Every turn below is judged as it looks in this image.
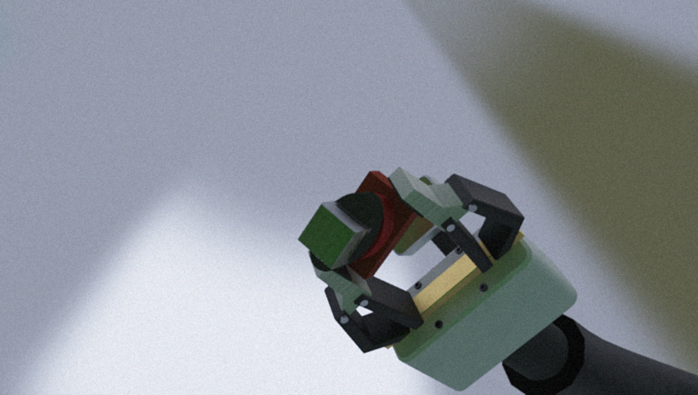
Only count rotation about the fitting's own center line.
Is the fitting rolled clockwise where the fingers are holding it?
No
